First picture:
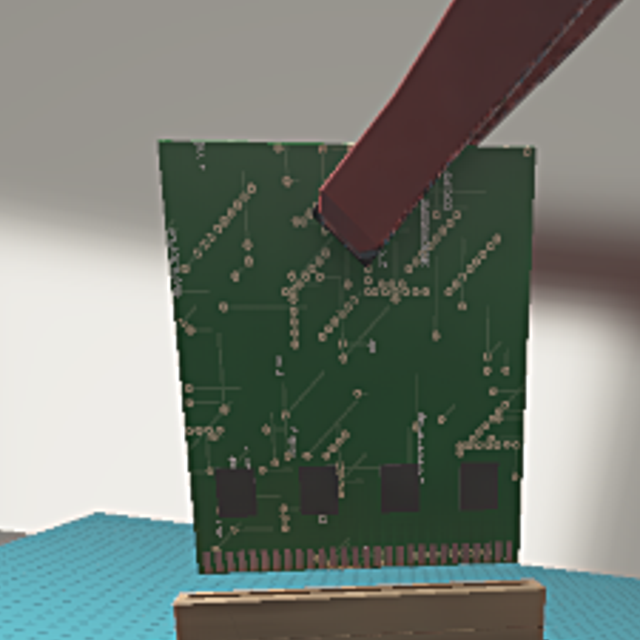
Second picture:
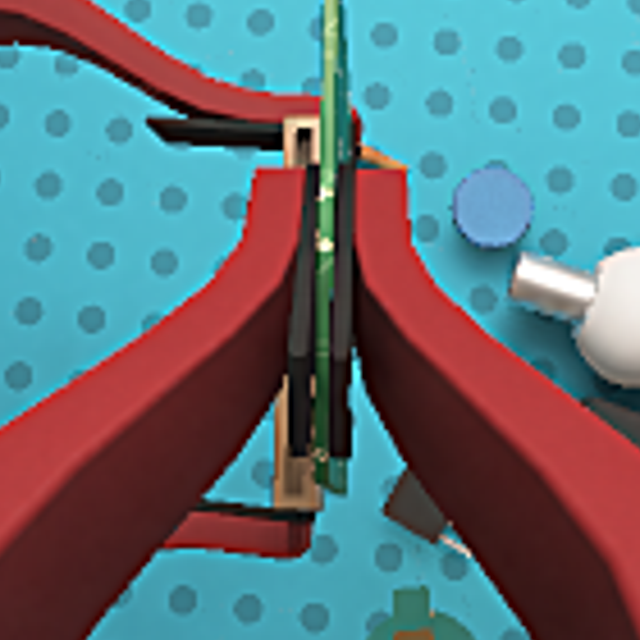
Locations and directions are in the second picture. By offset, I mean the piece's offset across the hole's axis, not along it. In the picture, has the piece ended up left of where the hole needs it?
No
